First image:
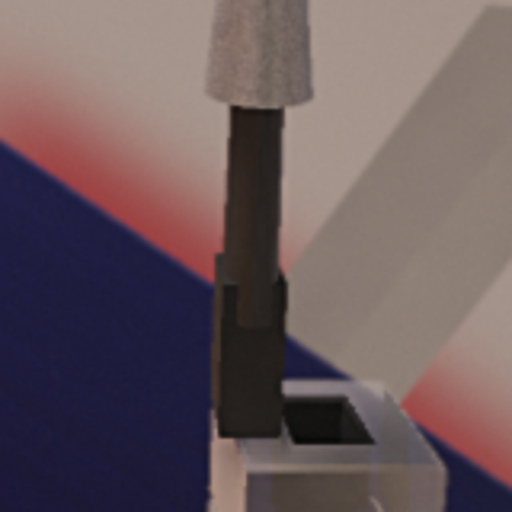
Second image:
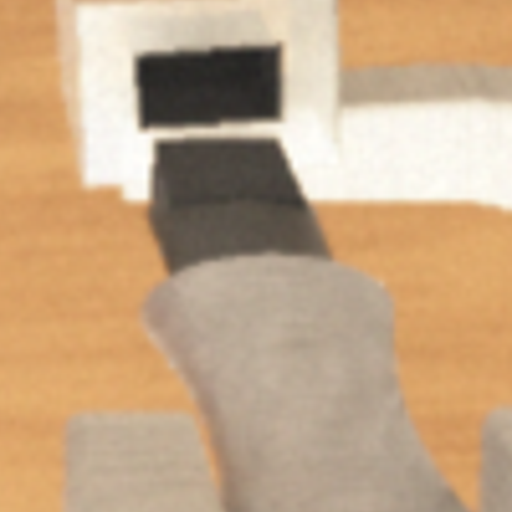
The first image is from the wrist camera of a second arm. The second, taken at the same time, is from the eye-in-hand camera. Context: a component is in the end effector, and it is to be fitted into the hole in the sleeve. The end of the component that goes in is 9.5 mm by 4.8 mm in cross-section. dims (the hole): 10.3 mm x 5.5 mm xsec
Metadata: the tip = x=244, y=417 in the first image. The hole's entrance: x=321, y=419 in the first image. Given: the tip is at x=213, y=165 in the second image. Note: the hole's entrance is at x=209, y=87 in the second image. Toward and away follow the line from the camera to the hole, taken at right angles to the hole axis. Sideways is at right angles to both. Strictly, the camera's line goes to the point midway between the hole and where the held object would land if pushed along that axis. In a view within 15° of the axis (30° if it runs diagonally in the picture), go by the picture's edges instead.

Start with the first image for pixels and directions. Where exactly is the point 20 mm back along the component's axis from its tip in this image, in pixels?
x=254, y=166

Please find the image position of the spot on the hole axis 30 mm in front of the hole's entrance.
x=342, y=33

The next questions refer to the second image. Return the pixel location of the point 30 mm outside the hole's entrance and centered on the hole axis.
x=274, y=251

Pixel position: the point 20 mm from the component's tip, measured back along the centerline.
x=253, y=276

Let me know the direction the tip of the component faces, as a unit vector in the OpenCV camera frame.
[0.00, -0.31, 0.95]

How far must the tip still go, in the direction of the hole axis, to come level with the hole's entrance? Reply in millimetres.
0 mm

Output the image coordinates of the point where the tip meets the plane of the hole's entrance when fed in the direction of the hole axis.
x=212, y=164

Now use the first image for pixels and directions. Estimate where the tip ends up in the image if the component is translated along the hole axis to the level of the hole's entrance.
x=244, y=419

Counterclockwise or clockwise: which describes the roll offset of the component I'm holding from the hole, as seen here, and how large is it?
Clockwise, 3.6°.

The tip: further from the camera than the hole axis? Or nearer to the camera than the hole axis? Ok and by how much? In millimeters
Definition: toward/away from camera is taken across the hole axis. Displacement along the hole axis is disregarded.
1 mm nearer

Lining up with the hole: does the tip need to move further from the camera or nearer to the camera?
Further

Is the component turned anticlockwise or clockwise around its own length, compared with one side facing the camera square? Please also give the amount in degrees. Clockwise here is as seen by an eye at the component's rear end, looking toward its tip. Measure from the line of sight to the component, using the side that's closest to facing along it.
5.3 deg anticlockwise

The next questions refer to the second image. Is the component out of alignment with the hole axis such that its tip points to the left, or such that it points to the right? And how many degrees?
0.0 deg
